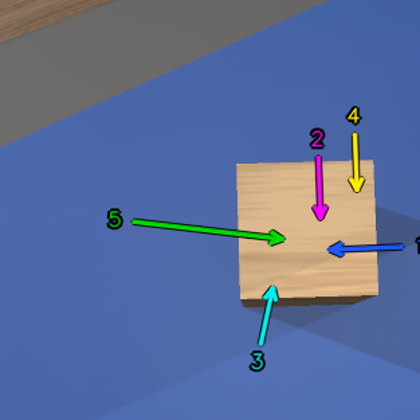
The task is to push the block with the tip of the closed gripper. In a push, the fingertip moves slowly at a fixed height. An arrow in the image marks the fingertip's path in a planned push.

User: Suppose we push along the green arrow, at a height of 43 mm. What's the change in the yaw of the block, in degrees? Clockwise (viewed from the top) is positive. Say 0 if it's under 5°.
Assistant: 0
